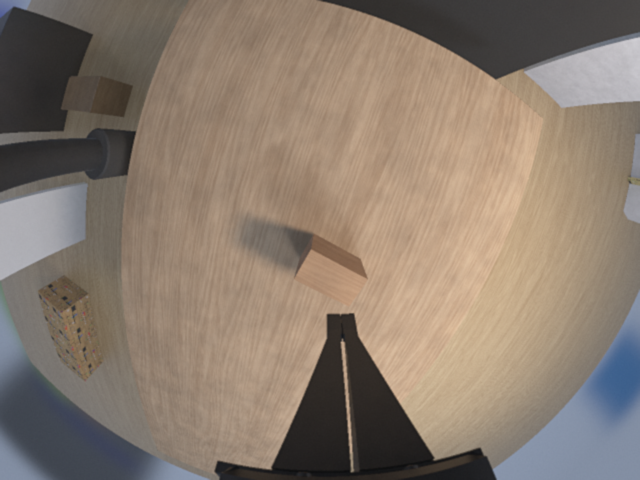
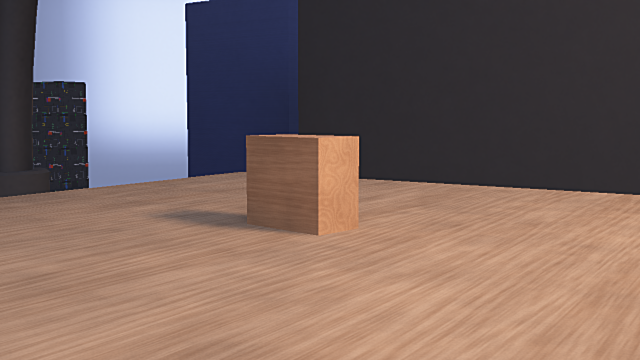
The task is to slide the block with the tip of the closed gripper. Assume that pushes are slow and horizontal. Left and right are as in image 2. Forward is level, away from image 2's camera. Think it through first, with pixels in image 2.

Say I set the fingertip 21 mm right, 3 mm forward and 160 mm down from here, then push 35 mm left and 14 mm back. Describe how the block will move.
Center of mass: (301, 181)
Path: (341, 207) to (296, 210)
Looking along the push, its line passes 9 mm right of the center of mass.
Pushing on the right turns it counterclockwise.
Answer: It slides, and turns counterclockwise by about 30° (seen from above).
